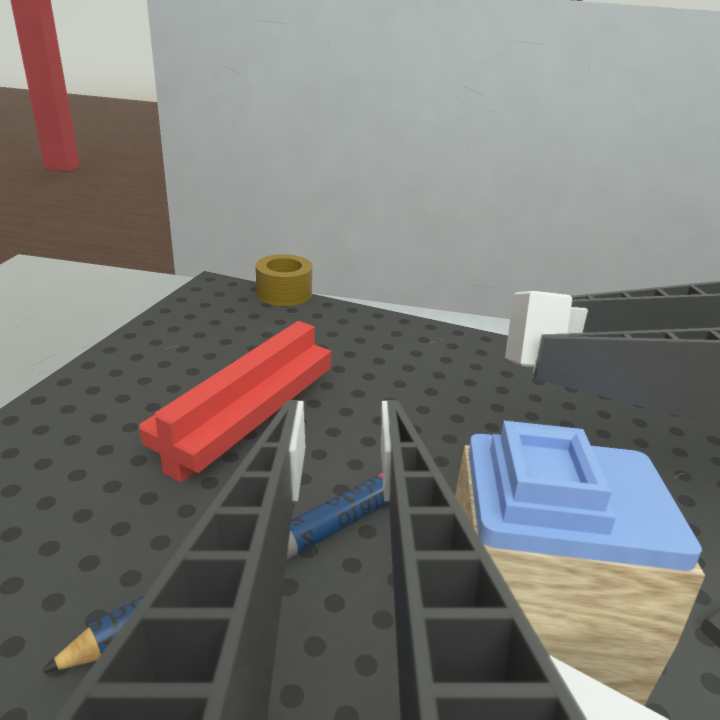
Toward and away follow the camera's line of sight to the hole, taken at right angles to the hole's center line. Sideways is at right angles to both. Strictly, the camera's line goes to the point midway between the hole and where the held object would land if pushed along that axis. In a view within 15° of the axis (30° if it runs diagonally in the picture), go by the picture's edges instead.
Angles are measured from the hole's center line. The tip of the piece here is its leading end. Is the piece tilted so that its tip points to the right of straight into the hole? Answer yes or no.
yes

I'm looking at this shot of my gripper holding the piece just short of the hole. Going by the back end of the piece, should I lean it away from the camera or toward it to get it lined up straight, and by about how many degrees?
Toward the camera, 20°

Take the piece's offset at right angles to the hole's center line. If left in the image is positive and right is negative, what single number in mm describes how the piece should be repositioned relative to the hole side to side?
-11.4 mm

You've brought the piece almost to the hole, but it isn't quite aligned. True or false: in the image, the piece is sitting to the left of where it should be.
True

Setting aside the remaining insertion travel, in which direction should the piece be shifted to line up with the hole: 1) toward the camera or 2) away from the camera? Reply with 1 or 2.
1
